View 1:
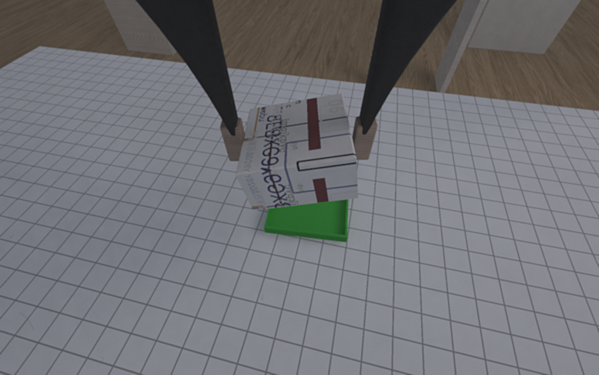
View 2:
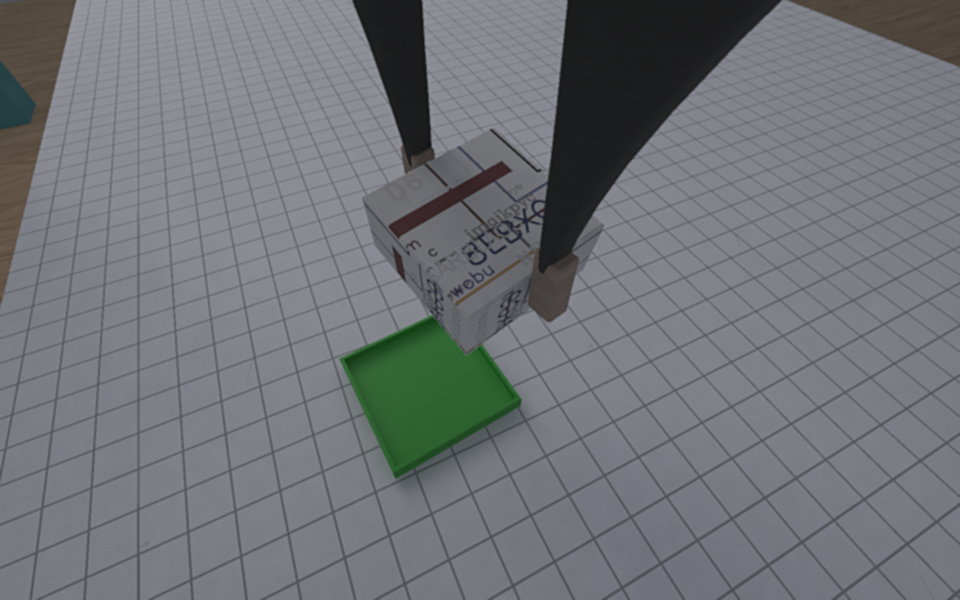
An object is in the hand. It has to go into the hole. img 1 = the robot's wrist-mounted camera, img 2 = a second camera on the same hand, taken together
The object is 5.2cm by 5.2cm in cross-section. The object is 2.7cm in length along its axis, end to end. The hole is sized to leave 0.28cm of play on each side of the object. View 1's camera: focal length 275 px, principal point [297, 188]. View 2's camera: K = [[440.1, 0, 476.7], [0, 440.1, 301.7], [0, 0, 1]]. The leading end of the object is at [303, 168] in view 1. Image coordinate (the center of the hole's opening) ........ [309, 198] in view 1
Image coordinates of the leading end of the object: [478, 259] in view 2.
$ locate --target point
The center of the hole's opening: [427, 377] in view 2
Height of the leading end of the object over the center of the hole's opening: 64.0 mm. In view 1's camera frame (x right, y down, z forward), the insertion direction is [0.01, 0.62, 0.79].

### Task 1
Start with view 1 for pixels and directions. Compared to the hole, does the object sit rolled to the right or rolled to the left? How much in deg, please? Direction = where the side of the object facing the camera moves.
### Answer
Right, 8°
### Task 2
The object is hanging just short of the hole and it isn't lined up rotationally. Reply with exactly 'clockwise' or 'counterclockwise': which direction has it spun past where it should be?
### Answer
counterclockwise
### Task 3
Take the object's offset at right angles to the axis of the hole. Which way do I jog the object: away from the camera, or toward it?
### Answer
away
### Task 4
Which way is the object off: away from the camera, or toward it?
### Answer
toward
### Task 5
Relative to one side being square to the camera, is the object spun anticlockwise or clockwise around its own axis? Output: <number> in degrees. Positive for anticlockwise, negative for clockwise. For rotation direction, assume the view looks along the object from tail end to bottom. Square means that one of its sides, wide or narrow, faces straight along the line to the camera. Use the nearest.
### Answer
-9
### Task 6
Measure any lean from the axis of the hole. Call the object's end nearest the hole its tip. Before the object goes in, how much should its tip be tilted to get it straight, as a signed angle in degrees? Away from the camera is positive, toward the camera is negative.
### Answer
+3°
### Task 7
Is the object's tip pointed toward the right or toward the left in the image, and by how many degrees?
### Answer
Toward the right, 10°
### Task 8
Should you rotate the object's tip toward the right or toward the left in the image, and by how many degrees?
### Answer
Toward the left, 10°
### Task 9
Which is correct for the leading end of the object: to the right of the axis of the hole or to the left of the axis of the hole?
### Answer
Left
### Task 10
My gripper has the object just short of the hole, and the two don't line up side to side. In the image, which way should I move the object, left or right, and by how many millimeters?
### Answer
Right, 4.4 mm
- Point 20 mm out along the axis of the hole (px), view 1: [310, 182]
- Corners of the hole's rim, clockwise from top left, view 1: [280, 168], [347, 175], [345, 235], [266, 225]
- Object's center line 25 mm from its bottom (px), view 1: [295, 132]
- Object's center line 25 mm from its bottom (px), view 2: [482, 213]
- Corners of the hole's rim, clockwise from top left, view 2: [343, 359], [452, 308], [516, 397], [395, 467]
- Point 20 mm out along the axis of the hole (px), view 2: [422, 354]
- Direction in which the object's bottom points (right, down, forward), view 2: [-0.05, 0.47, 0.88]
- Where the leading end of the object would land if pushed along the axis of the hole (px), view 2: [479, 354]
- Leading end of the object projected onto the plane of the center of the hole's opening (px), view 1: [303, 227]
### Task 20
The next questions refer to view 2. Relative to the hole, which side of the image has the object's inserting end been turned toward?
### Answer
Left
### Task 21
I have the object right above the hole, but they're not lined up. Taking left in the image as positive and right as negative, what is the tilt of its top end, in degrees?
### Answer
-2°
